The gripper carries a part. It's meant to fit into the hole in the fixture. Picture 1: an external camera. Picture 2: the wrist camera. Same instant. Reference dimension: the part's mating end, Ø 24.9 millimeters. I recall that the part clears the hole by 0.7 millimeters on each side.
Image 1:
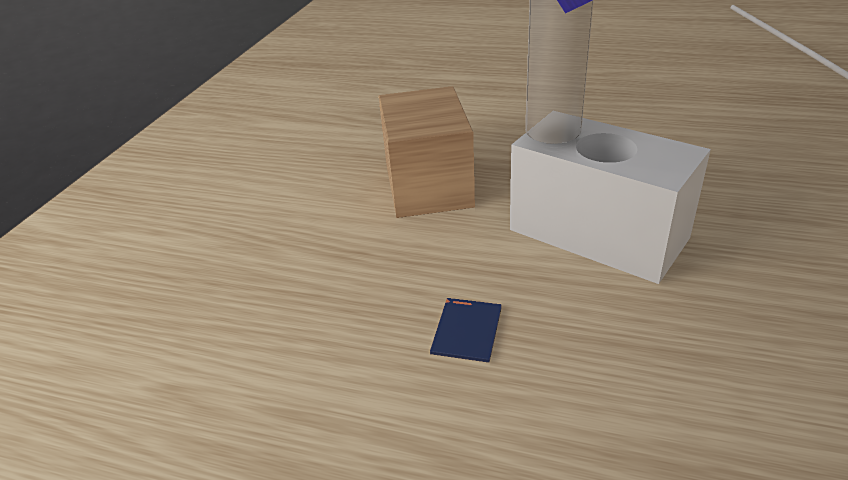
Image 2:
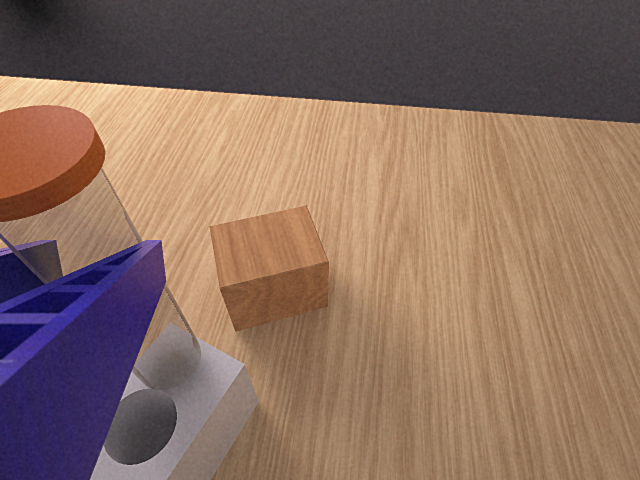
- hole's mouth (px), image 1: (606, 147)
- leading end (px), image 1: (553, 131)
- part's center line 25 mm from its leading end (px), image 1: (556, 79)
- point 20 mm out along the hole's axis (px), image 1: (611, 105)
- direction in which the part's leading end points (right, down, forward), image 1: [0.07, 0.79, 0.60]
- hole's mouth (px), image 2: (140, 424)
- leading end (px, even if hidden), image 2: (170, 359)
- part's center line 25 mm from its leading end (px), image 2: (148, 331)
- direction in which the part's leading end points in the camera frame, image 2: [0.00, 0.63, 0.77]
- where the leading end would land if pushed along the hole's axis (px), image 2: (172, 363)
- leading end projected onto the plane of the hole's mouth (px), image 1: (552, 139)

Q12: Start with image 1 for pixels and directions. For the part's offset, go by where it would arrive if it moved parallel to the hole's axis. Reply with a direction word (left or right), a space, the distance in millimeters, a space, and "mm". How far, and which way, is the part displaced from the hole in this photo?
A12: left 23.7 mm

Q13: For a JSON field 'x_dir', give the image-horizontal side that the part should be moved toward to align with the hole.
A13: right

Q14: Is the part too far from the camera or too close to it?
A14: Too far from the camera, by 4.6 mm.

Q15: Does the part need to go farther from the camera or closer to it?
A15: Closer to the camera, by 4.6 mm.

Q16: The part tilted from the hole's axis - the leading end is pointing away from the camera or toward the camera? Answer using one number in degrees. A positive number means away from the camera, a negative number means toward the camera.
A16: 0
